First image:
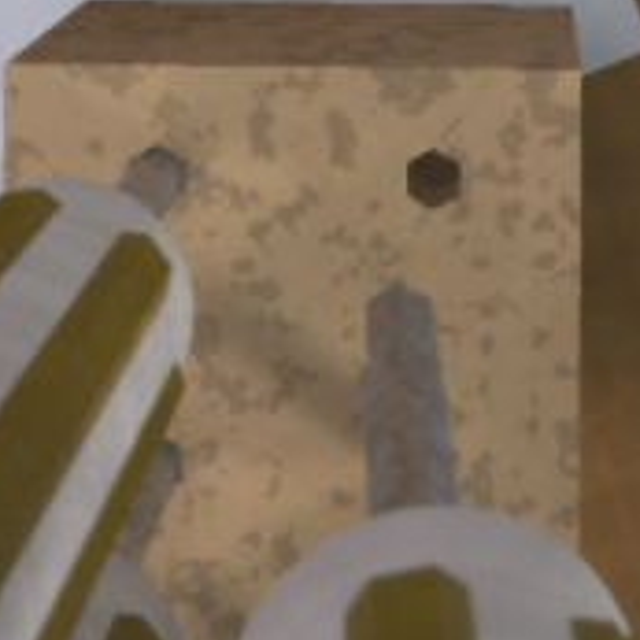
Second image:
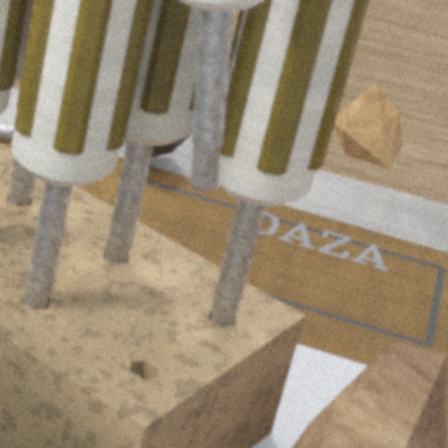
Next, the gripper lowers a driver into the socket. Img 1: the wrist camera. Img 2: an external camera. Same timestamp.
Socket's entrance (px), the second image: [144, 368]
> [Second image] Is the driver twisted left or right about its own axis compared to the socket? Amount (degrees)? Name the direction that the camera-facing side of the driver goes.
Right, 2 degrees
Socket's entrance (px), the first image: [432, 180]
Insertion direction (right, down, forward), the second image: [-0.13, 0.86, 0.49]
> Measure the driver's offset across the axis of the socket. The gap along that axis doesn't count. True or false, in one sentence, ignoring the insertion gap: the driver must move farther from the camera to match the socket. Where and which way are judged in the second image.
True, it must move farther from the camera.
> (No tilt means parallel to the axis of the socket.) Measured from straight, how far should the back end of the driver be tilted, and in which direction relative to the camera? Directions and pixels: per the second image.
3°, away from the camera
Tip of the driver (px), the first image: [398, 316]
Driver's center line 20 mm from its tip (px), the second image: [210, 96]
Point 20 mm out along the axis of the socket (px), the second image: [162, 291]
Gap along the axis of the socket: 47.6 mm
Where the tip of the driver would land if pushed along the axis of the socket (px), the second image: [157, 376]
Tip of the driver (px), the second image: [203, 185]
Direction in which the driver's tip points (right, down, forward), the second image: [0.01, 0.86, 0.52]
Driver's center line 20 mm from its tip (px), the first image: [410, 453]
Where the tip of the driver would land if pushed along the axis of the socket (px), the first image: [431, 147]
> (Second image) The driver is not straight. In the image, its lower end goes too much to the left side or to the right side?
right
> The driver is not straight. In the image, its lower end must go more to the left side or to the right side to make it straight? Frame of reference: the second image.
left
